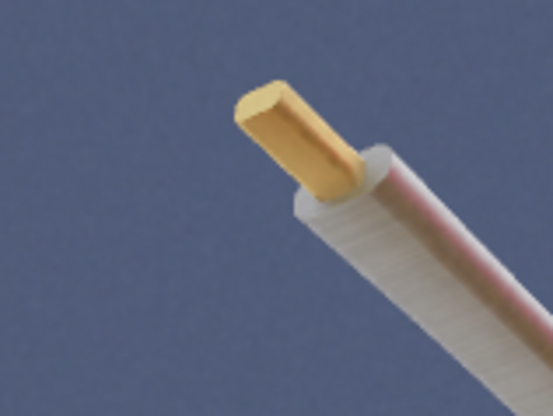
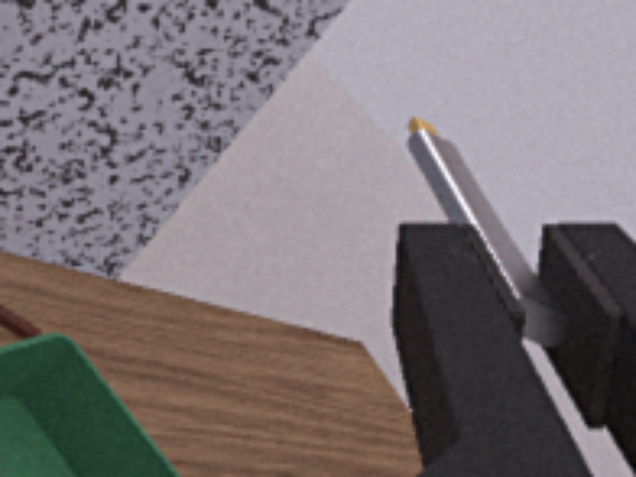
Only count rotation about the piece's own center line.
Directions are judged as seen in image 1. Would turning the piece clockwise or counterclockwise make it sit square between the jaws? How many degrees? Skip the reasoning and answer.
clockwise, 27 degrees

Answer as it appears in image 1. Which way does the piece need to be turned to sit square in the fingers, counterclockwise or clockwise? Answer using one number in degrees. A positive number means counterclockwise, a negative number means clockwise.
-27
